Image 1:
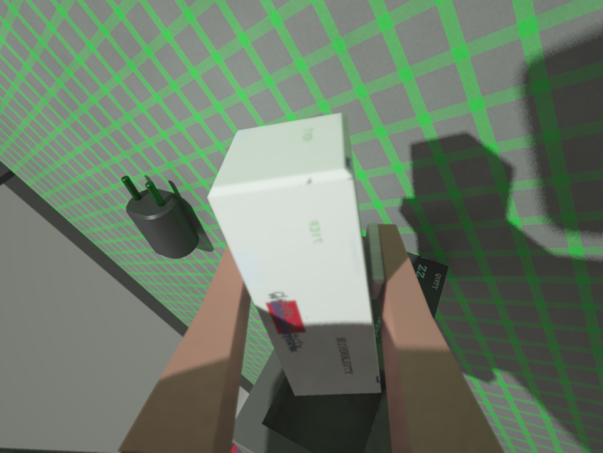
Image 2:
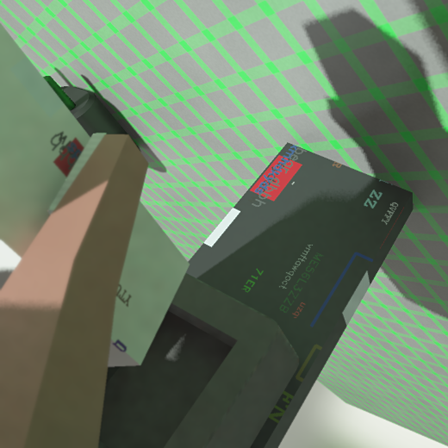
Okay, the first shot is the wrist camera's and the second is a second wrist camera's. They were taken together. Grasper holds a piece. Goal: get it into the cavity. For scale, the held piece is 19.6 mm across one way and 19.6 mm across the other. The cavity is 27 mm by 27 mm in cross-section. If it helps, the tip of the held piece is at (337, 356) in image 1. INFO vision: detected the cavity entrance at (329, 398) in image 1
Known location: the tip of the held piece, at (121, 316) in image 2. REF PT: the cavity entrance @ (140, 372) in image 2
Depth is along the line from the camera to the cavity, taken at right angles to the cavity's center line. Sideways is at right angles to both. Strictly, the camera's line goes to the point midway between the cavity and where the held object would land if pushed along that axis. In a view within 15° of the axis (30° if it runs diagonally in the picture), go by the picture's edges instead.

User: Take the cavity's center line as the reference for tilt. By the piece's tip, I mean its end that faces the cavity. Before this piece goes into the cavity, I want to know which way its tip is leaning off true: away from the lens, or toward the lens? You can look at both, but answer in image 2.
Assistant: Toward the lens
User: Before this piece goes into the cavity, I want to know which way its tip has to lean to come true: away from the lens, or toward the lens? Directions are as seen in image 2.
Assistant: Away from the lens
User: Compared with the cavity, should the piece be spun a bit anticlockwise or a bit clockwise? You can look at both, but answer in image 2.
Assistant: clockwise
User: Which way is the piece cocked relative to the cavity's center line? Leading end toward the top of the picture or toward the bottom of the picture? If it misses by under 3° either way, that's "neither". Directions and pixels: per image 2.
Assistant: Down
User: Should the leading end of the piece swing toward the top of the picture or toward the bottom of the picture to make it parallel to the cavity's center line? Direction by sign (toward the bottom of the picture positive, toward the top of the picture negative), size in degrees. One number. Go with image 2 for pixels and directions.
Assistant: -5
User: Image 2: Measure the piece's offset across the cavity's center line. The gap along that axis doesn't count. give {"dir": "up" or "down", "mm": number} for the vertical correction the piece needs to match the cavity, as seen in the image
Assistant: {"dir": "down", "mm": 5.6}
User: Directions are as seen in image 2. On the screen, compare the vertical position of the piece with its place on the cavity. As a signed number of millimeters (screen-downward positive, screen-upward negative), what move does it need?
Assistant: +5.6 mm
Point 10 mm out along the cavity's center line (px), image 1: (330, 387)
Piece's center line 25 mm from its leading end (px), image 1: (320, 290)
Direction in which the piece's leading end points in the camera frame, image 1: [0.20, 0.76, 0.62]
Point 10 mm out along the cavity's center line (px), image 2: (116, 357)
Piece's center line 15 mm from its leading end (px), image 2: (69, 266)
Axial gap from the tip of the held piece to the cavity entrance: 15.8 mm
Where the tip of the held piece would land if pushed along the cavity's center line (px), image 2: (157, 344)
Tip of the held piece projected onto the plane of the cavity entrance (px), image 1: (333, 377)
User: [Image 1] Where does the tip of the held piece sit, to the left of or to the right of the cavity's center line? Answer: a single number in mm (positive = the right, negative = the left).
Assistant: 0.4
